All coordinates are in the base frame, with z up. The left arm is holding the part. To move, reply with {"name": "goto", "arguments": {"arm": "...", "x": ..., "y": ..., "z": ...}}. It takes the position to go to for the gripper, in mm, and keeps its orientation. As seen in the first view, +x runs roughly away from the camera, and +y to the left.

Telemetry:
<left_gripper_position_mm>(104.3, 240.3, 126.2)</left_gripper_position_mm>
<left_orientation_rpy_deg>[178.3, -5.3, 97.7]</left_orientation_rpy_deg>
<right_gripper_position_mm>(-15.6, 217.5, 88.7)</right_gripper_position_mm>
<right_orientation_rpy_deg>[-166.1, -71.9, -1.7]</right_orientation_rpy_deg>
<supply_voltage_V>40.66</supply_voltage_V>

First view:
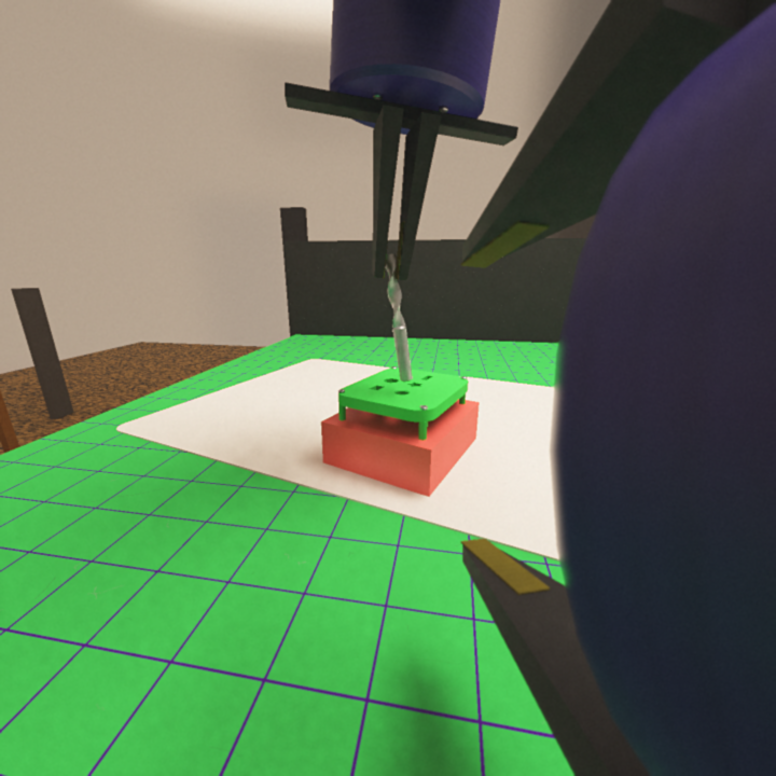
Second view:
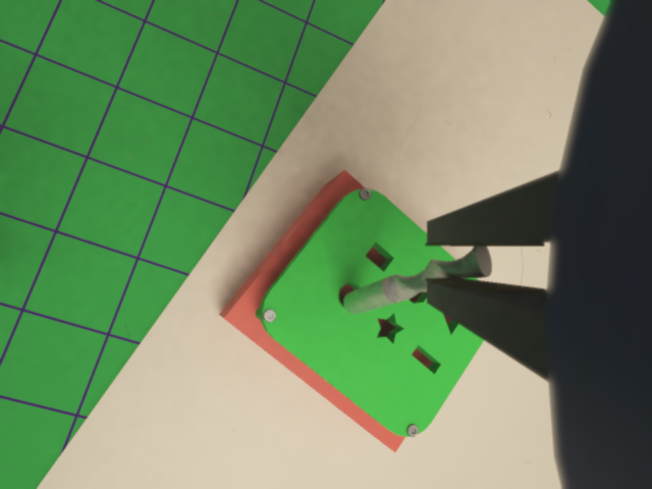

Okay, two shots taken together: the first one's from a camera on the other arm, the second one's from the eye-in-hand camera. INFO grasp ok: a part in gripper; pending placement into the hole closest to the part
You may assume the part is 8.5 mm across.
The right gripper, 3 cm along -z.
{"name": "goto", "arguments": {"arm": "right", "x": -15.6, "y": 217.5, "z": 58.7}}
